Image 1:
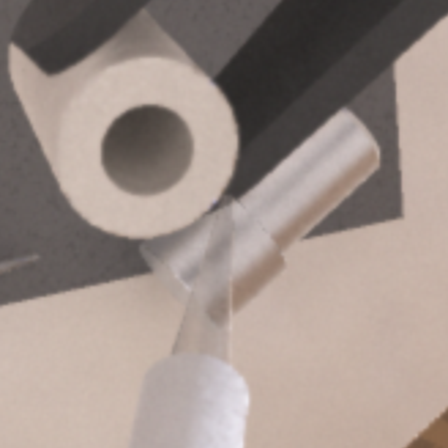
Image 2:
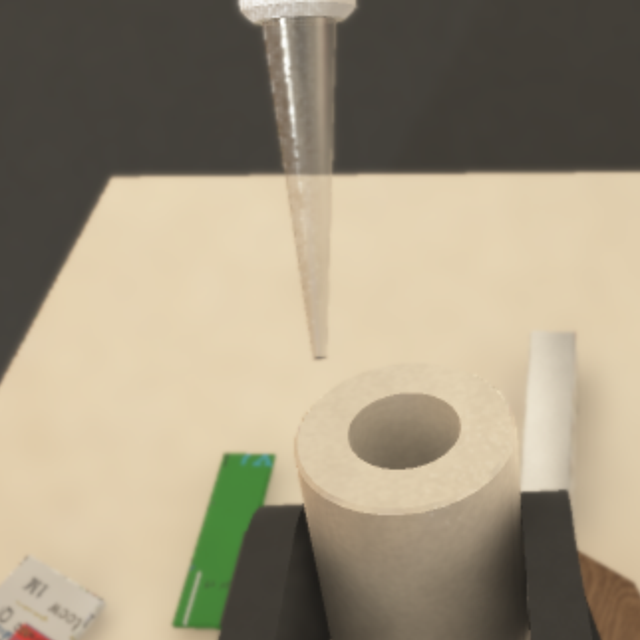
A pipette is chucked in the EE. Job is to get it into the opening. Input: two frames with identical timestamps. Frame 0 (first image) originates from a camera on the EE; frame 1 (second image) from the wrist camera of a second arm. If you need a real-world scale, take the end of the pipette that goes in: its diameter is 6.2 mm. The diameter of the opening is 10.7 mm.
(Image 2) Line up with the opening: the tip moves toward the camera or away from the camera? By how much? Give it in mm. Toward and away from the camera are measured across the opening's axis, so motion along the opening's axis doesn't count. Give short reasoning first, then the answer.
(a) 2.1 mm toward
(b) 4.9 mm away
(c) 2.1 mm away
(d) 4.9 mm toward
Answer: Image 2: tip at [319, 358], opening at [404, 429]
Image 1: tip at [228, 199], opening at [147, 150]
Let g be the gap along the axis, d the offset away from image 2's camera, and s the offset to the right in image 2
s ≈ -6.5 mm
In image 2 it looks 7.0 mm out along the axis: 0.76 g + 0.65 d + 0.03 s = 7.0
In image 1 it looks 4.2 mm across the axis (right is positive): -0.94 d - 0.34 s = 4.2
Solving: g = 11.3 mm, d = -2.1 mm
So: c
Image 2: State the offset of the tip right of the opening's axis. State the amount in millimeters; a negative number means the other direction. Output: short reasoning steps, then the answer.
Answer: Tip at [319, 358], opening at [404, 429]
Gap along the axis ≈ 11.3 mm
Pushed straight in, it lands at [337, 456]
Its miss has a component of 70.5 px left
Scale that way ≈ 10.85 px/mm
Offset = 70.5 / 10.85 = 6.5 mm
So: -6.5
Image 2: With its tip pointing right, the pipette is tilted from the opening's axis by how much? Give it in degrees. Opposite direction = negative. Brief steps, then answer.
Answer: Tip at [319, 358]
30 mm back along its center line: [298, 8]
If it were straight, that would be at [262, 30]
The difference has a component of 35.1 px right
At about 12.8 px/mm, that's 35.1 / 12.8 = 2.7 mm
Its rear end leans asin(2.7 / 30) = 5° that way, so its tip points left
So: -5
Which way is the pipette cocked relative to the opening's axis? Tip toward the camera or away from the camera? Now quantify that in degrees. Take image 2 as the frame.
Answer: Toward, 25 degrees
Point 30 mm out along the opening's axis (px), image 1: [212, 246]
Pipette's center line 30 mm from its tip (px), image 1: [194, 394]
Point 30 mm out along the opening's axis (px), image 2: [366, 143]
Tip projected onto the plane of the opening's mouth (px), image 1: [203, 166]
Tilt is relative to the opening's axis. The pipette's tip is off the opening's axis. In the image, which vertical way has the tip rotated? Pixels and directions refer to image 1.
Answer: Up
